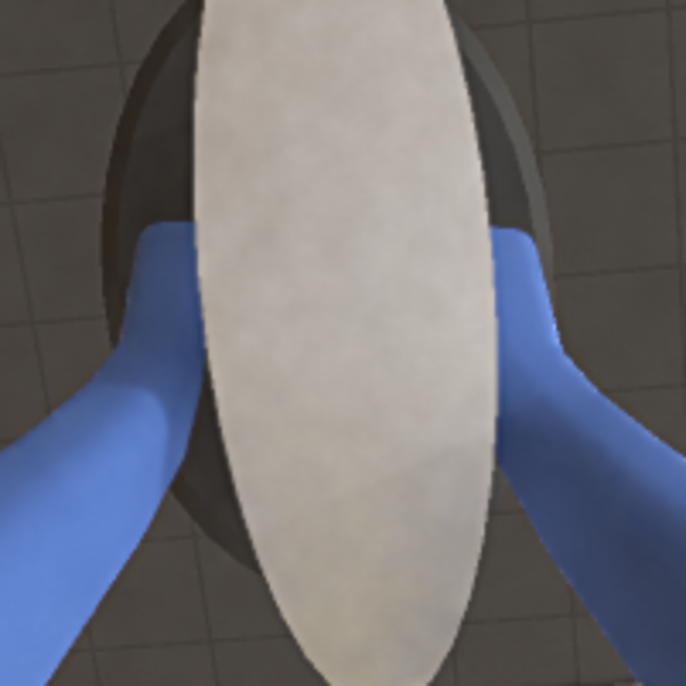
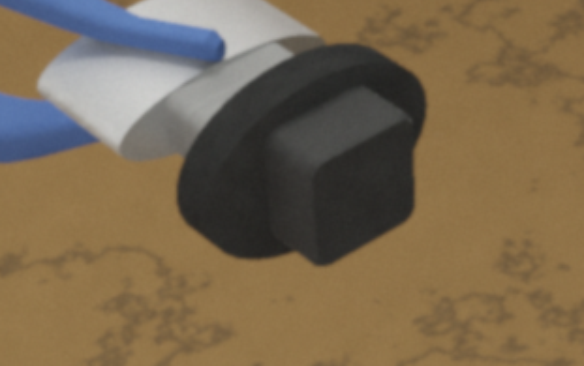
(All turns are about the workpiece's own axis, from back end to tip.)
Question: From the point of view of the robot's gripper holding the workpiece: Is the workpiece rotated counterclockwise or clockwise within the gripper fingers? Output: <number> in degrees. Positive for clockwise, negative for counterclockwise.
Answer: -6
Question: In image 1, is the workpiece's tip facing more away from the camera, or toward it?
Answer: Away
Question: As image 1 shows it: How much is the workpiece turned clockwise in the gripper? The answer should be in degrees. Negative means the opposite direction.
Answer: -6
